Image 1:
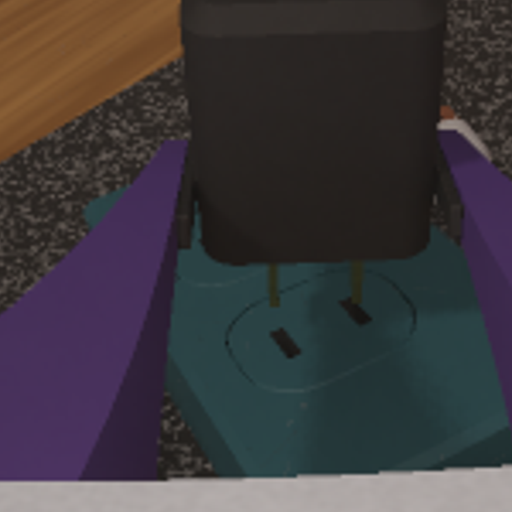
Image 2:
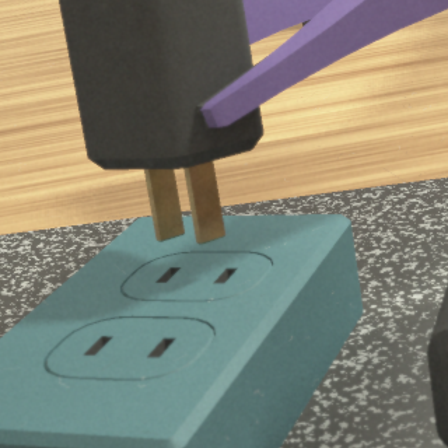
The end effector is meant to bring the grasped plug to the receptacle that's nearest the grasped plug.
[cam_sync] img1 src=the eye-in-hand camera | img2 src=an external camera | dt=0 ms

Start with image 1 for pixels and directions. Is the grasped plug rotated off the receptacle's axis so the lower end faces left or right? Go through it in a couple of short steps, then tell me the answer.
Lower end at (314, 292)
50 mm back along its center line: (311, 22)
If it were straight, that would be at (260, 4)
The difference has a component of 46.2 px right
At about 7.75 px/mm, that's 46.2 / 7.75 = 6.0 mm
Its back end leans asin(6.0 / 50) = 7° that way, so its lower end points left
=> left

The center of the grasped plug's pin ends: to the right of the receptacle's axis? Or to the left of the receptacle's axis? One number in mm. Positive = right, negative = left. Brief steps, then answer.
Lower end at (314, 292), receptacle at (320, 327)
Gap along the axis ≈ 7.6 mm
Pushed straight in, it lands at (321, 328)
Its miss has a component of 0.5 px right
Scale that way ≈ 6.25 px/mm
Offset = 0.5 / 6.25 = 0.1 mm
=> 0.1

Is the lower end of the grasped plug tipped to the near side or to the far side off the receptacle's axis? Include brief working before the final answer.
Lower end at (314, 292)
50 mm back along its center line: (311, 22)
If it were straight, that would be at (260, 4)
The difference has a component of 21.3 px to the near side
At about 3.4 px/mm, that's 21.3 / 3.4 = 6.3 mm
Its back end leans asin(6.3 / 50) = 7° that way, so its lower end points to the far side
=> far side

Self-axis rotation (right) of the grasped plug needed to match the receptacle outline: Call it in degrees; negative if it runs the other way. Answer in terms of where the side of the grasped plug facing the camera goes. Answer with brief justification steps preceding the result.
Across its lower end, its midline runs from (269, 294) to (360, 290)
Matched to the receptacle, that would run from (274, 308) to (354, 277)
So it's rolled about 25° left
=> 25

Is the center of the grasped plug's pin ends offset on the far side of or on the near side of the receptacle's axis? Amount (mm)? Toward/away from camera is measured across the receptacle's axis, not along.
0.3 mm to the near side
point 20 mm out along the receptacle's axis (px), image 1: (302, 229)
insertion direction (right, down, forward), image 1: [0.16, 0.80, 0.58]
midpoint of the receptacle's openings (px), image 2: (196, 275)
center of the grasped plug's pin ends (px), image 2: (190, 239)
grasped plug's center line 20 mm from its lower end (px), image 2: (173, 140)
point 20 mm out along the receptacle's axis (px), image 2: (179, 181)
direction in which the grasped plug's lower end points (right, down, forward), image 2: [0.16, 0.97, 0.16]
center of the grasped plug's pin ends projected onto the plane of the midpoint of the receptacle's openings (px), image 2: (197, 274)

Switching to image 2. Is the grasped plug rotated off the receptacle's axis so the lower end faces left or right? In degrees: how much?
1 degree left
